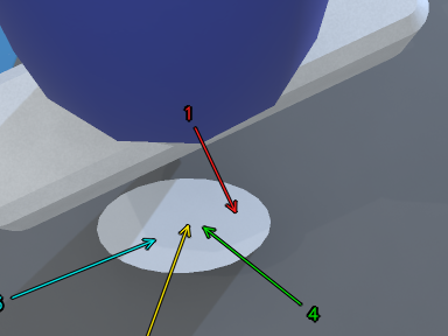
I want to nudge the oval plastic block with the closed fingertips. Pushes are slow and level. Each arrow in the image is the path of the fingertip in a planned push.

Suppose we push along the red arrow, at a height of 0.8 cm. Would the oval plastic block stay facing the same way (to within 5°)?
No.
